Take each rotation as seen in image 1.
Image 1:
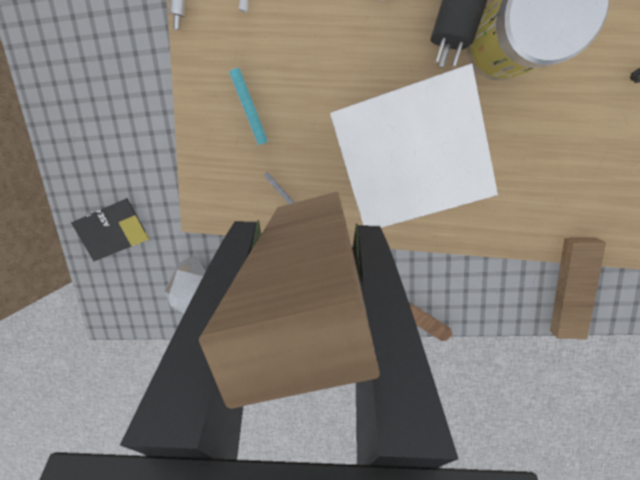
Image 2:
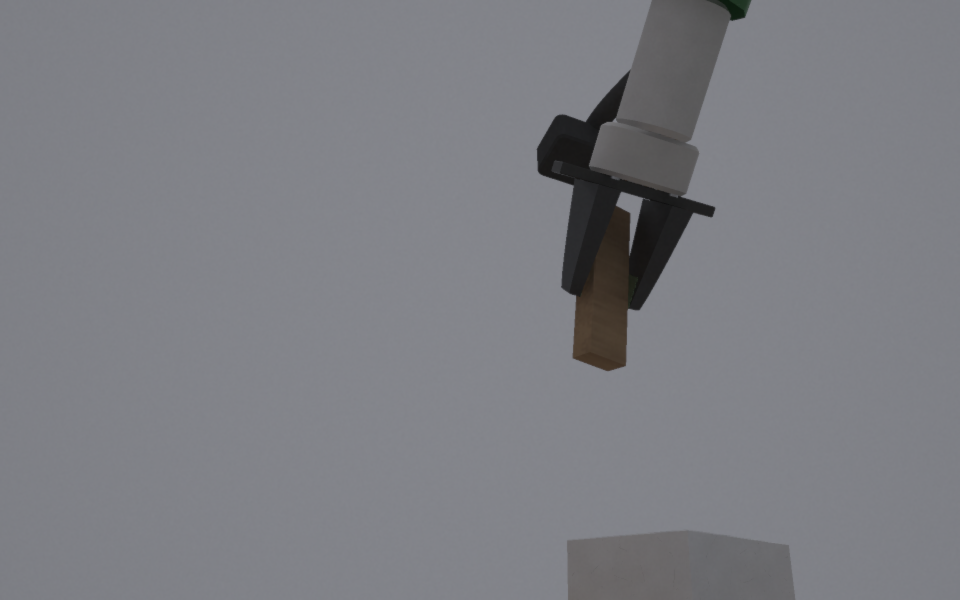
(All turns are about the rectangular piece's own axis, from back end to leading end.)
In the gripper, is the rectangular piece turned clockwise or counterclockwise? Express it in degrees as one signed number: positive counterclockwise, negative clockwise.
16.7
